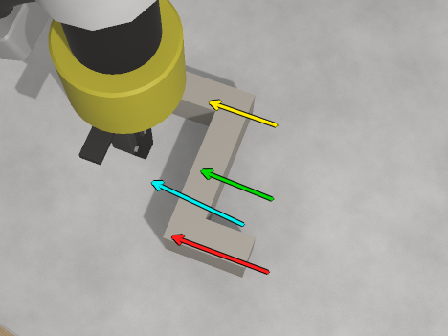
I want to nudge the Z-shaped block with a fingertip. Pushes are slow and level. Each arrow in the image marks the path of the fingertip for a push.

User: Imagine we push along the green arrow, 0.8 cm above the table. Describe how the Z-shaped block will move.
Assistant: It slides along with almost no turn.
